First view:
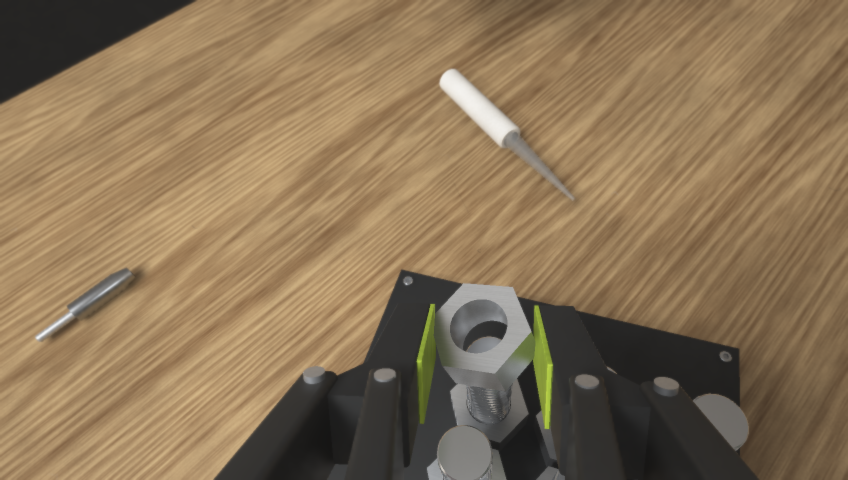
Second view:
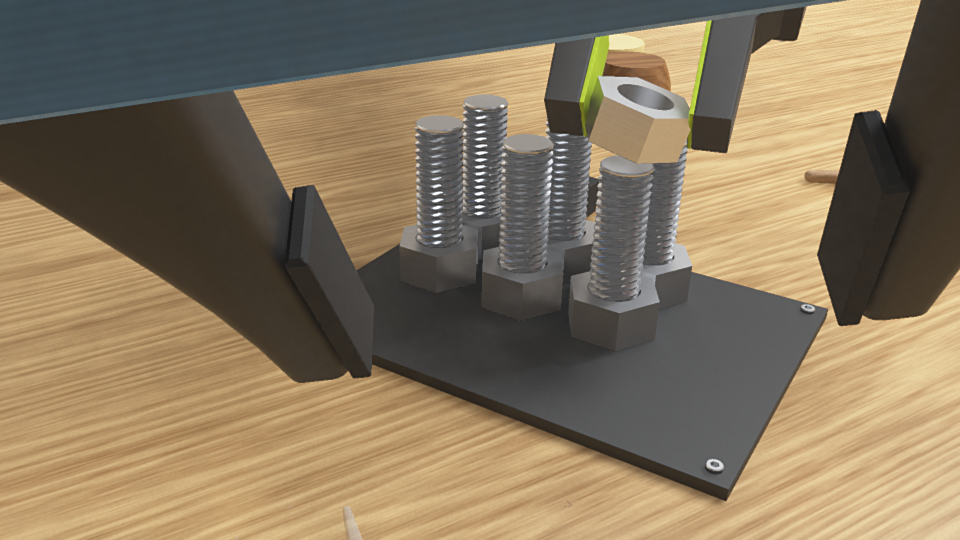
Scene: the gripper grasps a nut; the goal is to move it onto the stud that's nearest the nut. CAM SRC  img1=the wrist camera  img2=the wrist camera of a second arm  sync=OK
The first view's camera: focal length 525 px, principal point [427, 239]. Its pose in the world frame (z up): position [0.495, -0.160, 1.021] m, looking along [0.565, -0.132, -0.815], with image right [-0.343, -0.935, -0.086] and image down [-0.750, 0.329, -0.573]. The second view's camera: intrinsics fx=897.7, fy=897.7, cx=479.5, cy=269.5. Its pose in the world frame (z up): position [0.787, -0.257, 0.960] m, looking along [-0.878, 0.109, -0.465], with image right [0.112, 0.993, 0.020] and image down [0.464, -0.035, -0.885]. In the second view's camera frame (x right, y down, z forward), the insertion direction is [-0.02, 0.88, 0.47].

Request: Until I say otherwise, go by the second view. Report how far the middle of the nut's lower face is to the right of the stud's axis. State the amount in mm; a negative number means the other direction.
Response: -0.1
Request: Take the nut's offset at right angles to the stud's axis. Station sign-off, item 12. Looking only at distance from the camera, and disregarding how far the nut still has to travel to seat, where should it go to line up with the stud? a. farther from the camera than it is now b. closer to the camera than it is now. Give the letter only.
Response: a
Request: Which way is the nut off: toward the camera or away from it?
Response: Toward the camera, 1.3 mm.
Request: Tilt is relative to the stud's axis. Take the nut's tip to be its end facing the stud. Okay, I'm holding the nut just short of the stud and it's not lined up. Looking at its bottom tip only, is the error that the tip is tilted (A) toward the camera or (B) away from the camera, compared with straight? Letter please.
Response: B
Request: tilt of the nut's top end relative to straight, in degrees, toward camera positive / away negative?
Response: +2.3°
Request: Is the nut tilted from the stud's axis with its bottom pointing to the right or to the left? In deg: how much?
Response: 13.7 degrees left
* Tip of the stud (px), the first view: [489, 359]
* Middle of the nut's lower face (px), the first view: [489, 345]
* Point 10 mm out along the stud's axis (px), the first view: [490, 345]
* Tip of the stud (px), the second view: [627, 164]
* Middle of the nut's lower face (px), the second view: [629, 141]
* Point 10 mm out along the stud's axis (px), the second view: [630, 130]
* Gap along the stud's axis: 7.3 mm
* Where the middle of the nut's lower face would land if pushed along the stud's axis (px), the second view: [626, 165]
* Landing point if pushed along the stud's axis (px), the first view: [489, 355]
